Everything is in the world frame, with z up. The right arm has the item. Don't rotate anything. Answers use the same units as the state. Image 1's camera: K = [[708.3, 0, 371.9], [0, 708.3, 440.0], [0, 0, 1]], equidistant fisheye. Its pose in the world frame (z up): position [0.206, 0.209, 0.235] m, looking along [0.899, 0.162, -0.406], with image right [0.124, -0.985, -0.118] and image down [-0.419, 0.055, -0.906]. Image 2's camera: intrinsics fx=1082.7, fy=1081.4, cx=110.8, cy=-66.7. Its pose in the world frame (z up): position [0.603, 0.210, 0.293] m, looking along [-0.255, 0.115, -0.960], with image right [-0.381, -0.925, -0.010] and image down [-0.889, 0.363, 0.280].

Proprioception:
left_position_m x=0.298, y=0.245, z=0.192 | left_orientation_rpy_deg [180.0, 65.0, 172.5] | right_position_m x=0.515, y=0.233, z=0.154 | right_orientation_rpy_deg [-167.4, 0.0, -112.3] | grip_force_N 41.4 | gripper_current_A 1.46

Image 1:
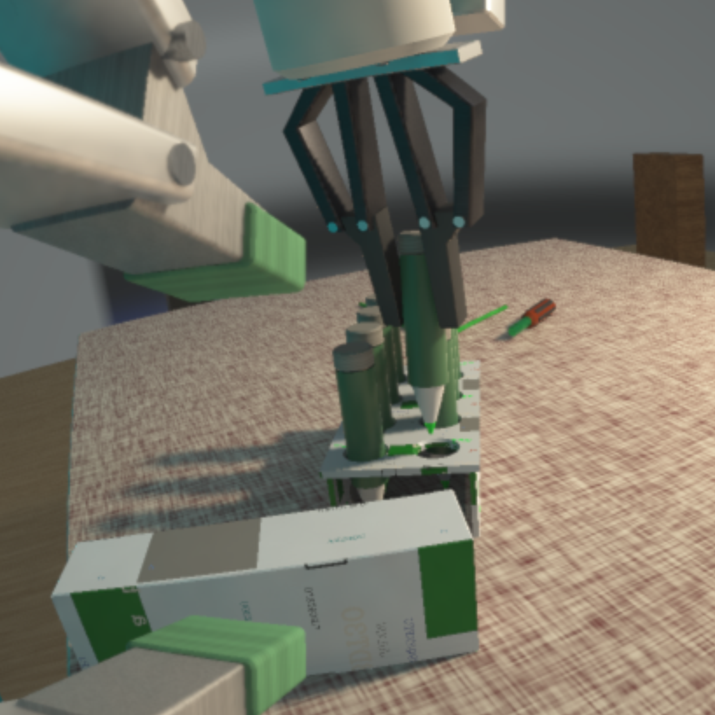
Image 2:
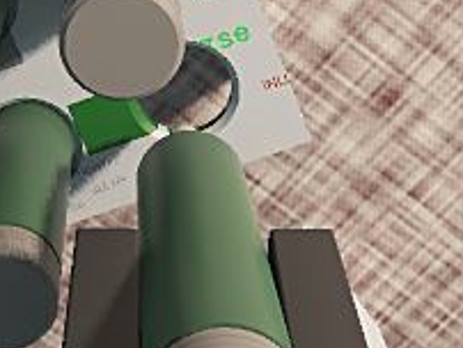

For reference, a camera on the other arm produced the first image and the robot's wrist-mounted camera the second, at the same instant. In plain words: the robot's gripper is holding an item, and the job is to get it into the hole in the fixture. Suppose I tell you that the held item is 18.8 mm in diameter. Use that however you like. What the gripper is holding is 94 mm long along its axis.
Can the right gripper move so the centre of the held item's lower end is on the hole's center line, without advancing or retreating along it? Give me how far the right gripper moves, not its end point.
x=0.003, y=-0.002, z=0.000

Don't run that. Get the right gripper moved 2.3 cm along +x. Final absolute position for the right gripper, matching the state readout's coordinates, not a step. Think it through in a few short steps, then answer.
Now at x=0.515, y=0.233, z=0.154
Move by x=0.023, y=0.000, z=0.000
x: 0.515 + 0.023 = 0.538
y: 0.233 + 0.000 = 0.233
z: 0.154 + 0.000 = 0.154
So: x=0.538, y=0.233, z=0.154
